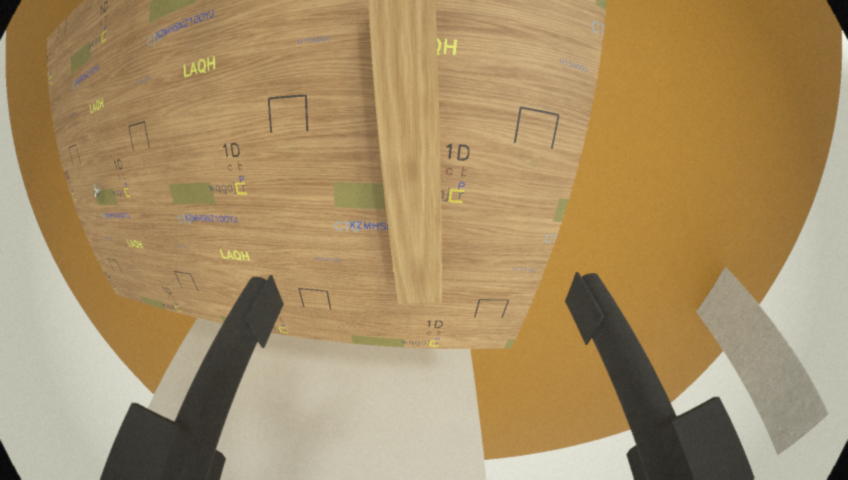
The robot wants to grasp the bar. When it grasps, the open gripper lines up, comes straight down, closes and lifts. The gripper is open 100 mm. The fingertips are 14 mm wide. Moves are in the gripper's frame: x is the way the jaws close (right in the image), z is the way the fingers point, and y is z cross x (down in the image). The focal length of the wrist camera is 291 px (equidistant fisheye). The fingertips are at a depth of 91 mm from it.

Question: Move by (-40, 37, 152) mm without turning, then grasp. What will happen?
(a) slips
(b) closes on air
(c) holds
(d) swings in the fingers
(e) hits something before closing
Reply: e
